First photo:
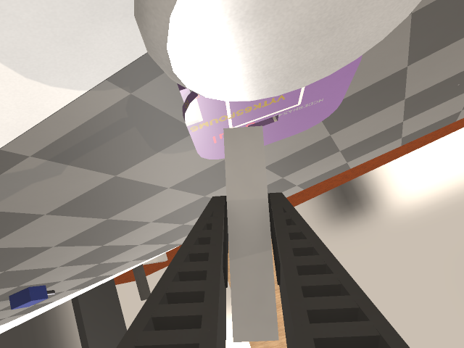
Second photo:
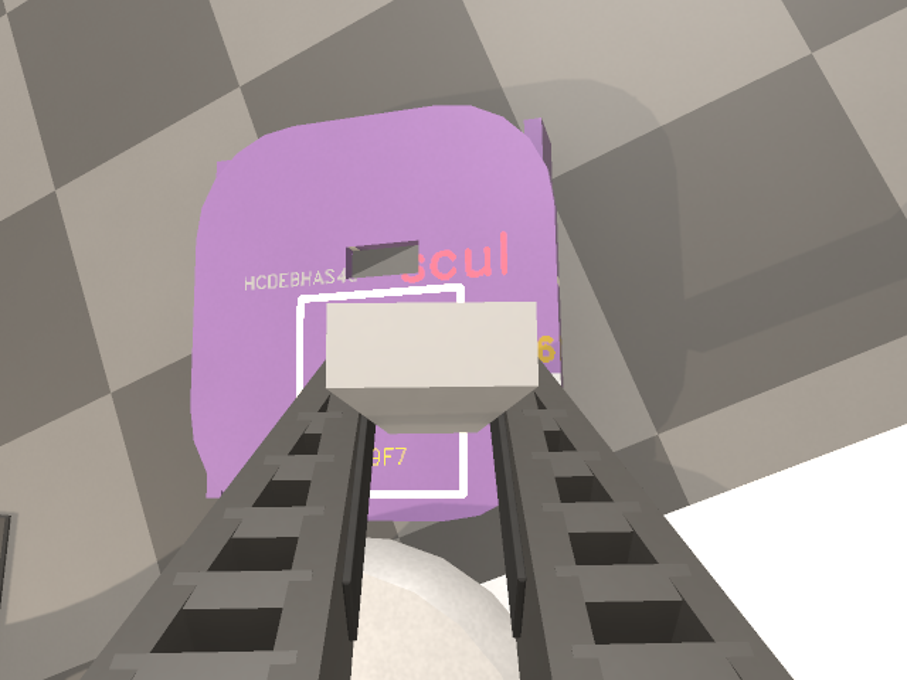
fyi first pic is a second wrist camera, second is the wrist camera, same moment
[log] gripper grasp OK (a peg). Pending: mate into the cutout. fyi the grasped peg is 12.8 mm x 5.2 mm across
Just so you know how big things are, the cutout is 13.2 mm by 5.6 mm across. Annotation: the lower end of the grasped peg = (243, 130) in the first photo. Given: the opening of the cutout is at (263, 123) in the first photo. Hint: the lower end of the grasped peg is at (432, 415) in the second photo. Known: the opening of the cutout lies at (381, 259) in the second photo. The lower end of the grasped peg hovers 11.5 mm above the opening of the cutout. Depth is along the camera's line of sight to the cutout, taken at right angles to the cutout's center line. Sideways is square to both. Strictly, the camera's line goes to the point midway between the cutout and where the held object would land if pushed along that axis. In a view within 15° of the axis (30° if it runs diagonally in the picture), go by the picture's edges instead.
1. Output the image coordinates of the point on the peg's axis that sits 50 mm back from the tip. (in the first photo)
(252, 286)
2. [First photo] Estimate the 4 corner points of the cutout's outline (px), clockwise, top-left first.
(248, 125), (278, 114), (277, 120), (248, 131)
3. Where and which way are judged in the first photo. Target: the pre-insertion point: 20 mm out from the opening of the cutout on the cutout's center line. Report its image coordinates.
(281, 166)
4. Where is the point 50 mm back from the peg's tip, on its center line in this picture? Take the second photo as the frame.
(432, 374)
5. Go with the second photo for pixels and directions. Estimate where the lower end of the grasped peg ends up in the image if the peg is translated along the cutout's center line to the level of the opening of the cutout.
(453, 418)
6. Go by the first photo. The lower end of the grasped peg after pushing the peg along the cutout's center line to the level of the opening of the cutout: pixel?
(231, 101)
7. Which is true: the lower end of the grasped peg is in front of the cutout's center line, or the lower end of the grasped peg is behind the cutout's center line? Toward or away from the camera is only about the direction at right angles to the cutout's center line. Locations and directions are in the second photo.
in front
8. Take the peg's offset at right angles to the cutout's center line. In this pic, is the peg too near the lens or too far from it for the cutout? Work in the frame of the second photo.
Too near
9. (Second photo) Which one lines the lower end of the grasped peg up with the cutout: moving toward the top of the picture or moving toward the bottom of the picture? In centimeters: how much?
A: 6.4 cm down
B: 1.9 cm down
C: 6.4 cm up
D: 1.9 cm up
D
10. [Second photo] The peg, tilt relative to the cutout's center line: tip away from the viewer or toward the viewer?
away
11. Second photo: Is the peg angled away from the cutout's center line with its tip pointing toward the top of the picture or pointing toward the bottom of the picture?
down
